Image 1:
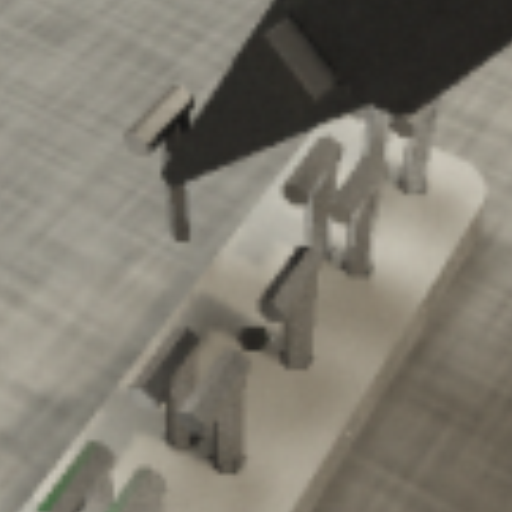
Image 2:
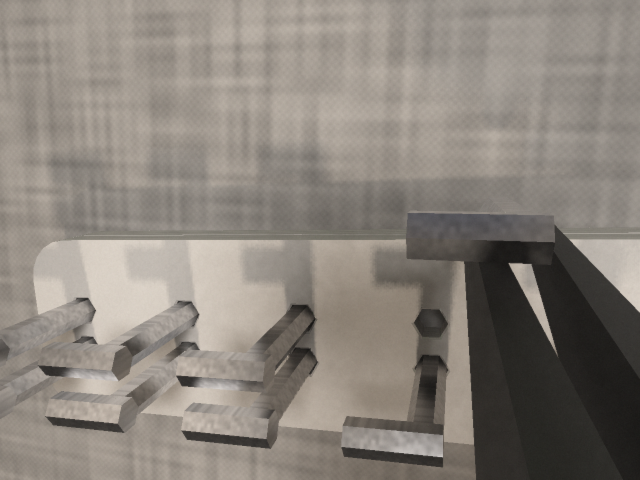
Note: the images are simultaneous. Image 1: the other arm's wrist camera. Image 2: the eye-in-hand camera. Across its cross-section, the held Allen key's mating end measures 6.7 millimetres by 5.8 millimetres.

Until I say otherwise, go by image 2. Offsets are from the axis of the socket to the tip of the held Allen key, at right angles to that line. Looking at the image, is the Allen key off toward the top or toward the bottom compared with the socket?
It's off toward the top of the image.
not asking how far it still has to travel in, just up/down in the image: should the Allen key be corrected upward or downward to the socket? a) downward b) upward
a
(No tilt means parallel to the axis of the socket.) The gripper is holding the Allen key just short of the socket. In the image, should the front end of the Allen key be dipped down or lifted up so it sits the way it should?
up
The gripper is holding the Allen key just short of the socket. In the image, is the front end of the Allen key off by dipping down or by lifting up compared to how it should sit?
down
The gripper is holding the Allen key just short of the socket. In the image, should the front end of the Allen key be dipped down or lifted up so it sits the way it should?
up
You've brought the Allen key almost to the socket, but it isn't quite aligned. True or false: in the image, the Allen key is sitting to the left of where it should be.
False
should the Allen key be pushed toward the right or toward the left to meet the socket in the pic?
toward the left
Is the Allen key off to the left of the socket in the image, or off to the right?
It's off to the right.
